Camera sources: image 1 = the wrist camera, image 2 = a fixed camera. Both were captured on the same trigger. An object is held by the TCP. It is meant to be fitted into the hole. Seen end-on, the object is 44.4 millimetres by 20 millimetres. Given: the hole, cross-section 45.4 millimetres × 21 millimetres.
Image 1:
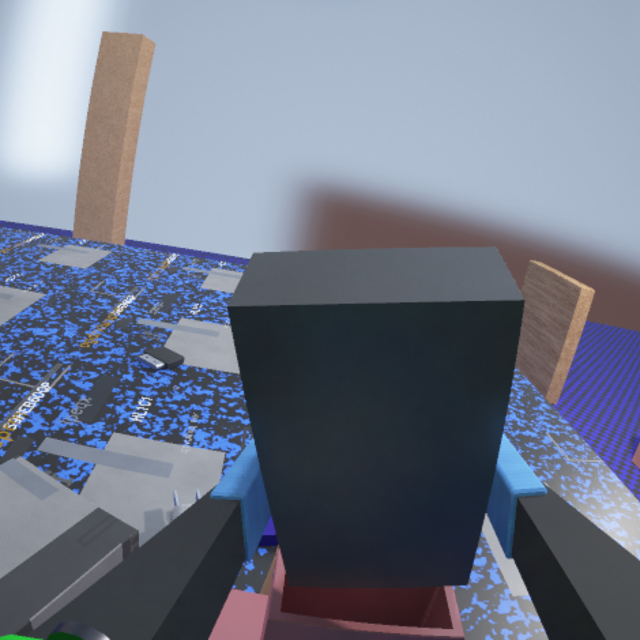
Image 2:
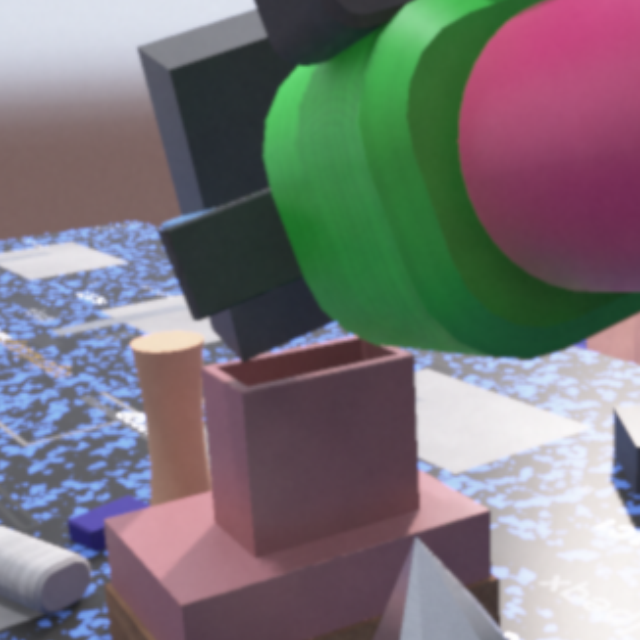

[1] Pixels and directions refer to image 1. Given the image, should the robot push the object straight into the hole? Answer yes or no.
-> No. Tilt the object's upper end 10° right and 17° away from the camera, pivoting on its tip. Shift the object 0.7 mm right and 2.6 mm towards the camera. Then slide it straight in.
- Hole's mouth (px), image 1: [367, 594]
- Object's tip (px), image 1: [378, 555]
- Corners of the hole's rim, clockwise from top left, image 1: [287, 556], [441, 575], [453, 629], [280, 611]
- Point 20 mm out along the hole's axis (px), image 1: [386, 542]
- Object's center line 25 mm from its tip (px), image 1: [378, 496]
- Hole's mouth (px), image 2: [308, 360]
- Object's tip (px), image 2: [300, 313]
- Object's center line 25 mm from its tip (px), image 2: [284, 234]
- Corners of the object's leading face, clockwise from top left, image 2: [211, 329], [353, 269], [389, 298], [242, 363]
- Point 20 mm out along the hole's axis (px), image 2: [303, 289]
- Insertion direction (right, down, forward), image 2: [0.04, 0.96, 0.27]
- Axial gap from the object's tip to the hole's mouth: 12.6 mm
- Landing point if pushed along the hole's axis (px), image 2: [303, 358]
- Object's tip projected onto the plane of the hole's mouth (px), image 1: [367, 587]
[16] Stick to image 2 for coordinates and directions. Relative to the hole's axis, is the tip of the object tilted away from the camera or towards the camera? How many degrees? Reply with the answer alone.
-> 18° away
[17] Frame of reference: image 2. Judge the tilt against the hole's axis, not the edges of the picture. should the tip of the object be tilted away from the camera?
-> no
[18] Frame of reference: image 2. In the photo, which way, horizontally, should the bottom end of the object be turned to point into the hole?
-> Left
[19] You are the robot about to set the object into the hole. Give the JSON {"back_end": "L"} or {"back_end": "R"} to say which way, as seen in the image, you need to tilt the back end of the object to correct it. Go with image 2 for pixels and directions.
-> {"back_end": "R"}
